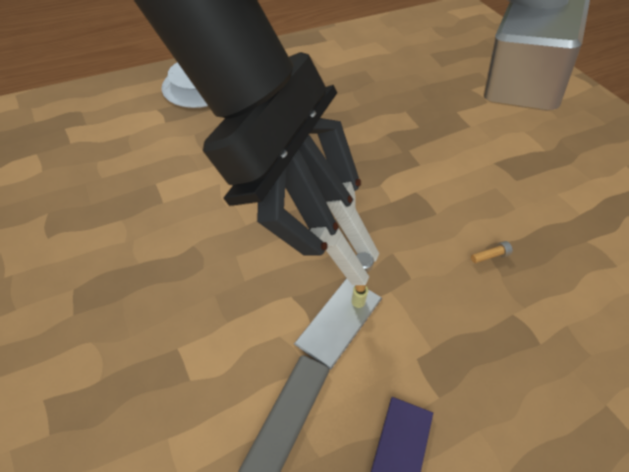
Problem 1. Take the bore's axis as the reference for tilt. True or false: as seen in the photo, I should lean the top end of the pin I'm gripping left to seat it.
False
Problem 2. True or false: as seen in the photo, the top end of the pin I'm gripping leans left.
True
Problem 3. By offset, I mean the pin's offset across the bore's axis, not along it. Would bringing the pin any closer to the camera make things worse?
Yes
